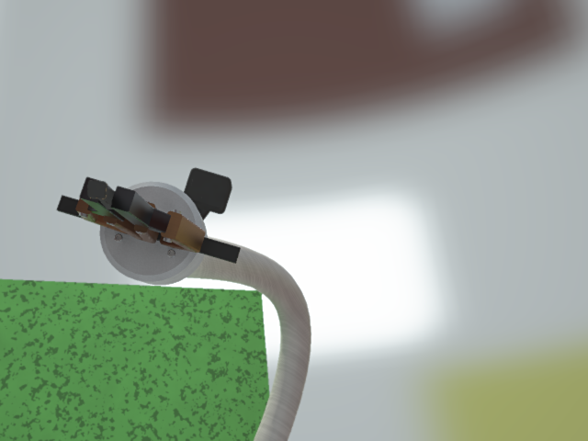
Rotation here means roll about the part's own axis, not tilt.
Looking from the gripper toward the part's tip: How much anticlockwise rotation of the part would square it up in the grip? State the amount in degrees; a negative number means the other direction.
13
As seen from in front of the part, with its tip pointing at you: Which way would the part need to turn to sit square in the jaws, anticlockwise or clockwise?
clockwise
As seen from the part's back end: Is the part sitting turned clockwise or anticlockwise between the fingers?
clockwise
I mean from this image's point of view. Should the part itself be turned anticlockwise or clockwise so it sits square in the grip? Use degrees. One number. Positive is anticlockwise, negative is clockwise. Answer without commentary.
-13
